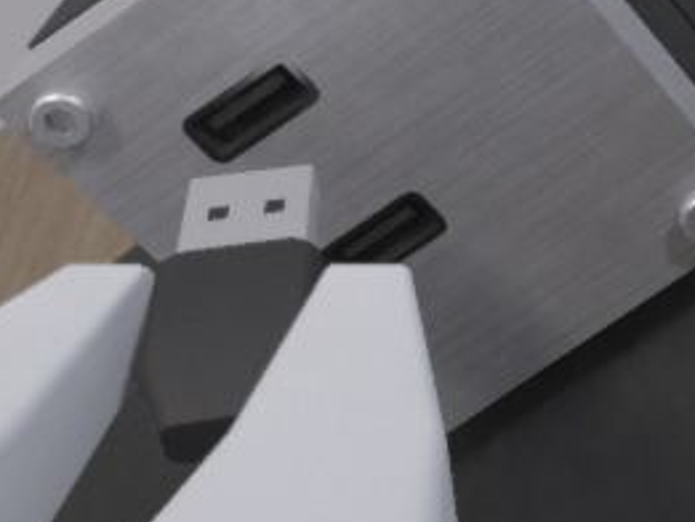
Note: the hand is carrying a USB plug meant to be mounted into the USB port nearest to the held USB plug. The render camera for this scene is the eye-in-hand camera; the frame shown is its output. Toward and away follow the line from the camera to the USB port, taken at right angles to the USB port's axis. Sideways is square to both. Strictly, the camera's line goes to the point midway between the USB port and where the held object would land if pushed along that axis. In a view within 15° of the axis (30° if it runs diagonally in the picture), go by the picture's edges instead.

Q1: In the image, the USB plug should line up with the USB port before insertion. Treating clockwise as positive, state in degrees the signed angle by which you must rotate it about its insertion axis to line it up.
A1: -33.1°
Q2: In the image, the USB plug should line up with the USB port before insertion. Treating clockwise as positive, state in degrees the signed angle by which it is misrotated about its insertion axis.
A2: +33.1°
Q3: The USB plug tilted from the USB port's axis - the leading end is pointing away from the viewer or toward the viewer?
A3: Toward
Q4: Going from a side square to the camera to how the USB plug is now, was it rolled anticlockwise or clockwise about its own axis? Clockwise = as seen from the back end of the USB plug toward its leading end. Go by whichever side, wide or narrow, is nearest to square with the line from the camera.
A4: Anticlockwise
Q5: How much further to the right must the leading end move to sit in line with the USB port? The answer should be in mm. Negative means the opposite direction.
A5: -3.3
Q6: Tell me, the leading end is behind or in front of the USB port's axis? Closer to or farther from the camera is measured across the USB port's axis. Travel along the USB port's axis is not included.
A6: Behind
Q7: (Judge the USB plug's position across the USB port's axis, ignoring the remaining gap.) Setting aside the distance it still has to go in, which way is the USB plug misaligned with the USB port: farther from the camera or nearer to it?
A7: Farther
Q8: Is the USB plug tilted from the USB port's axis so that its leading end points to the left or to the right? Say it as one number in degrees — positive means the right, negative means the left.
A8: -8.5
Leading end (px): (256, 185)
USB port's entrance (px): (251, 110)
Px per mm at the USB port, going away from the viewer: 8.2
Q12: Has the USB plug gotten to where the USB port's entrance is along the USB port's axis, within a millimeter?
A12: No
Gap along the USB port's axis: 10.8 mm
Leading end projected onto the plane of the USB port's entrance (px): (275, 133)
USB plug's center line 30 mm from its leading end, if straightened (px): (185, 376)
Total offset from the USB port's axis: 3.8 mm
